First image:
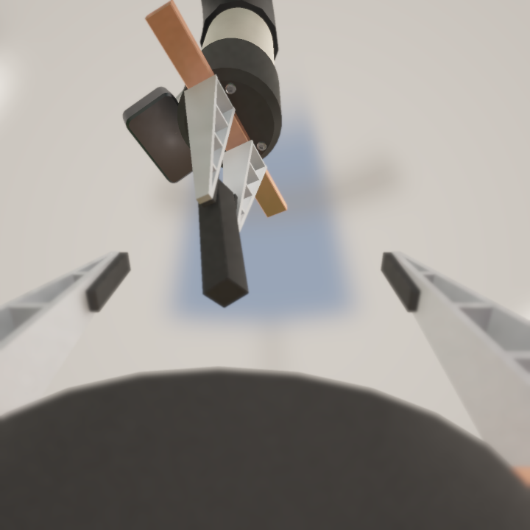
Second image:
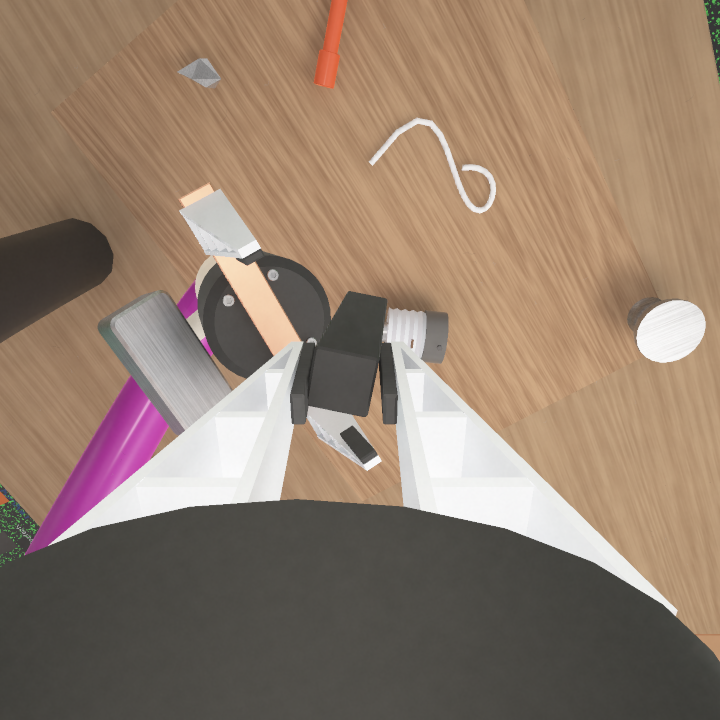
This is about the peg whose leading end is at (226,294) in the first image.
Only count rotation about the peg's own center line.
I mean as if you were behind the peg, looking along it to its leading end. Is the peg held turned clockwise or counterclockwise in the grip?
Clockwise

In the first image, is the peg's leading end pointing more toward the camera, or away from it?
Toward

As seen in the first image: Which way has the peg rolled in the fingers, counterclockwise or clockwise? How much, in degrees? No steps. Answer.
11° counterclockwise

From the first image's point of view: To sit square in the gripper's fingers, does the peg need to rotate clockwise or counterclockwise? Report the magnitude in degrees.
11° clockwise
